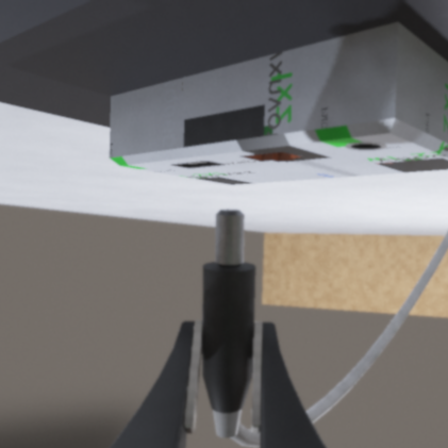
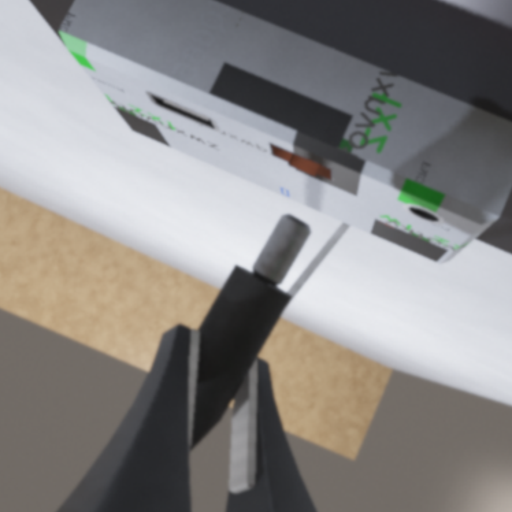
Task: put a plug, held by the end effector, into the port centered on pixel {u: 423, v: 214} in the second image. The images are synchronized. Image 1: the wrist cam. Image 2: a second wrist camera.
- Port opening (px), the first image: (366, 146)
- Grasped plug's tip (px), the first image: (230, 209)
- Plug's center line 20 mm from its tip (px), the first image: (228, 310)
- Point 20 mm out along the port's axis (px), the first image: (362, 246)
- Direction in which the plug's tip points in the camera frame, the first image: [0.04, -0.98, -0.18]
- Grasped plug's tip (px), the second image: (299, 219)
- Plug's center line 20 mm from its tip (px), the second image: (235, 330)
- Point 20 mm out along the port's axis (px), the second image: (381, 313)
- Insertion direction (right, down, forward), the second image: [0.41, -0.90, 0.15]
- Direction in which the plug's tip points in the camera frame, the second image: [0.50, -0.87, 0.00]
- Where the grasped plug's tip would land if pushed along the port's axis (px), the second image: (335, 141)
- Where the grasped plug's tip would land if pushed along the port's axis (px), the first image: (232, 137)
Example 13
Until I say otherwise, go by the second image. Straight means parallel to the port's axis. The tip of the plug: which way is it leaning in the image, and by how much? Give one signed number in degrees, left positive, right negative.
-6°
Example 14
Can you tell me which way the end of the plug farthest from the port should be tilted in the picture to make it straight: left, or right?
Right
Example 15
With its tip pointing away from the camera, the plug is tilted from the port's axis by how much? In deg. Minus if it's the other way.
-8
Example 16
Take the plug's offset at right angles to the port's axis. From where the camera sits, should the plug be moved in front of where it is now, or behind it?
behind
